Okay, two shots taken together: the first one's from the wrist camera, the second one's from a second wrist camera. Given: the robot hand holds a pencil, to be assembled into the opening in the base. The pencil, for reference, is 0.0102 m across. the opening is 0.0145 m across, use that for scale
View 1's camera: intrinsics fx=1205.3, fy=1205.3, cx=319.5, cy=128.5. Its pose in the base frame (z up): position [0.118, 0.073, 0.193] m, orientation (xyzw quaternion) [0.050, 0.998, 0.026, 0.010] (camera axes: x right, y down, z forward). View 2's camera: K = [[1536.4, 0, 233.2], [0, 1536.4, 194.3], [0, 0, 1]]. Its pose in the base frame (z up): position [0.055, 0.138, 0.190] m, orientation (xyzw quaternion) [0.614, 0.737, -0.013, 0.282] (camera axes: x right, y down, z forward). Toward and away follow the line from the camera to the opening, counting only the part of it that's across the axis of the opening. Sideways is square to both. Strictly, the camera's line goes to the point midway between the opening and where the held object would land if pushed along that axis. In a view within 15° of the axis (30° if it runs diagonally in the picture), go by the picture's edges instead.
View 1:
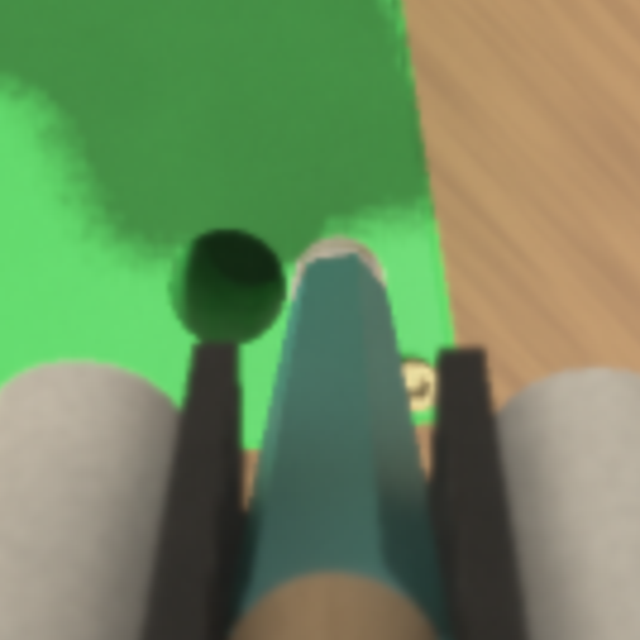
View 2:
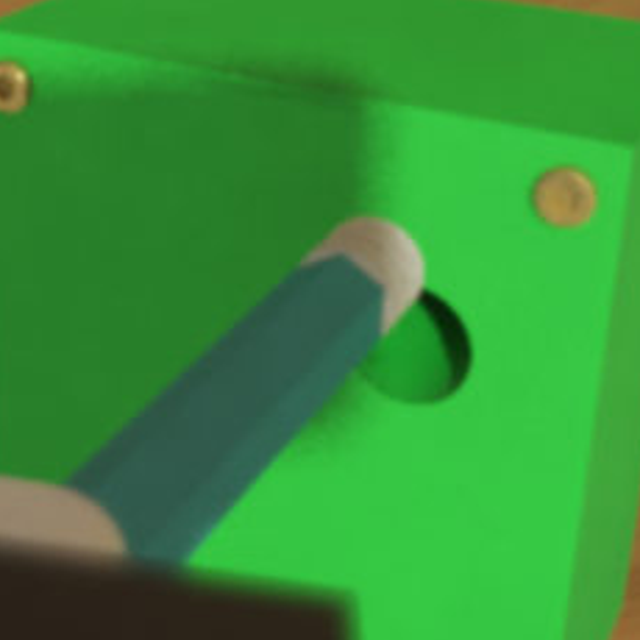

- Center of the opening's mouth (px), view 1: (227, 287)
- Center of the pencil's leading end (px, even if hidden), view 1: (339, 281)
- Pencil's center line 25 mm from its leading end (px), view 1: (338, 330)
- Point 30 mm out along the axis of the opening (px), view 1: (197, 345)
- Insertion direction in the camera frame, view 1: [0.02, -0.05, 1.00]
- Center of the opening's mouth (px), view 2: (408, 344)
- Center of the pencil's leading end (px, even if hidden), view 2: (377, 262)
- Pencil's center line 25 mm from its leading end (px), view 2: (273, 369)
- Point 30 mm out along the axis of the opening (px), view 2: (297, 479)
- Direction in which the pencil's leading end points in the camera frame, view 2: [0.43, -0.33, 0.84]
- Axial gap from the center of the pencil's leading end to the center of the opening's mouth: 0.010 m
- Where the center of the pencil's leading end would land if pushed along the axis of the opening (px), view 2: (412, 225)
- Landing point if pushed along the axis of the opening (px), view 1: (339, 265)

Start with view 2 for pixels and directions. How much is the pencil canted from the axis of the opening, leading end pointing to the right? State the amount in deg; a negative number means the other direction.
0

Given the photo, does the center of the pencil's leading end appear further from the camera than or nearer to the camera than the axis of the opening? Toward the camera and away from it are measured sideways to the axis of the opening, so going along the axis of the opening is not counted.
Nearer

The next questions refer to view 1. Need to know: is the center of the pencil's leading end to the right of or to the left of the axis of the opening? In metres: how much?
0.014 m right

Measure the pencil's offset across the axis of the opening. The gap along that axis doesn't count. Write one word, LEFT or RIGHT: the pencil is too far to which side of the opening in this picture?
RIGHT
